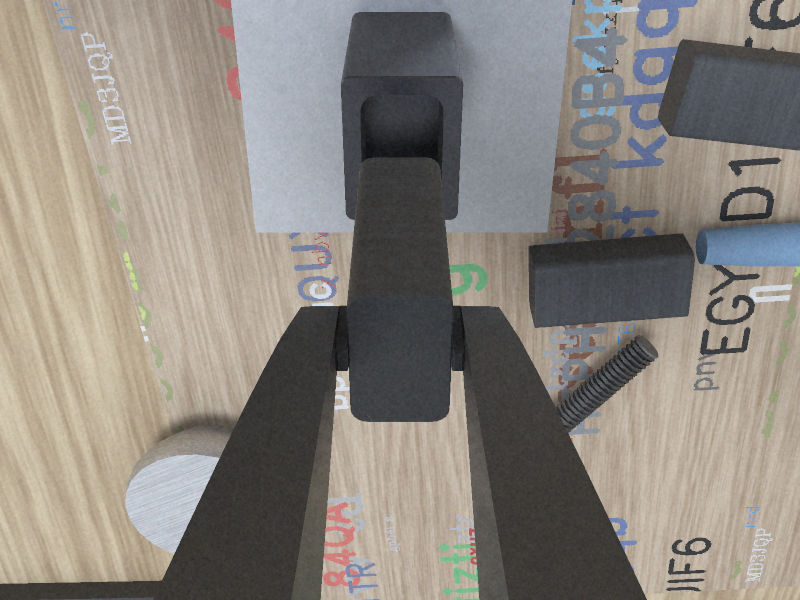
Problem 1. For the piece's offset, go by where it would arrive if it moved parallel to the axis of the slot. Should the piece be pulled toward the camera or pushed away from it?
pulled

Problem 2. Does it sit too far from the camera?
Yes.
